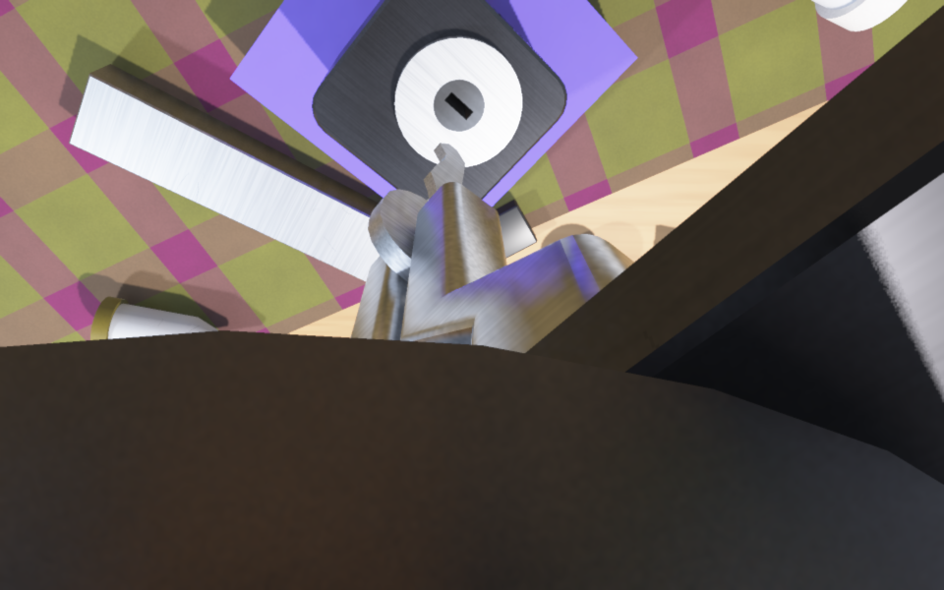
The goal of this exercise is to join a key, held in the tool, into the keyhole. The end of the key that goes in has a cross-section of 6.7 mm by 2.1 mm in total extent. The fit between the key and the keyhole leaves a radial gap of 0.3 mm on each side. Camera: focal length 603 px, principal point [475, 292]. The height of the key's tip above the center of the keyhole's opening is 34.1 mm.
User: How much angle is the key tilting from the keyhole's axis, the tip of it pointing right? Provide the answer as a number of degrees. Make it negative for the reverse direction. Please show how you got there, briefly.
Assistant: Tip at [450, 150]
10 mm back along its center line: [445, 170]
If it were straight, that would be at [452, 168]
The difference has a component of 6.9 px left
At about 5.44 px/mm, that's 6.9 / 5.44 = 1.3 mm
Its back end leans asin(1.3 / 10) = 7° that way, so its tip points right
Answer: 7
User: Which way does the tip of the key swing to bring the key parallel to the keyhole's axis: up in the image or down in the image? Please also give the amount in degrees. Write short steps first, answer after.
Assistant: Tip at [450, 150]
10 mm back along its center line: [445, 170]
If it were straight, that would be at [452, 168]
The difference has a component of 2.4 px down in the image
At about 5.22 px/mm, that's 2.4 / 5.22 = 0.5 mm
Its back end leans asin(0.5 / 10) = 3° that way, so its tip points up in the image
Answer: down, 3 degrees
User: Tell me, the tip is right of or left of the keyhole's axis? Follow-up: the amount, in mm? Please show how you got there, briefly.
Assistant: Tip at [450, 150], keyhole at [459, 106]
Gap along the axis ≈ 34.1 mm
Pushed straight in, it lands at [444, 106]
Its miss has a component of 14.8 px left
Scale that way ≈ 4.06 px/mm
Offset = 14.8 / 4.06 = 3.6 mm
Answer: left, 3.6 mm
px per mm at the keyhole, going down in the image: 4.1
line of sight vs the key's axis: 21 degrees
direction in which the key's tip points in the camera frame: [0.05, -0.56, 0.83]
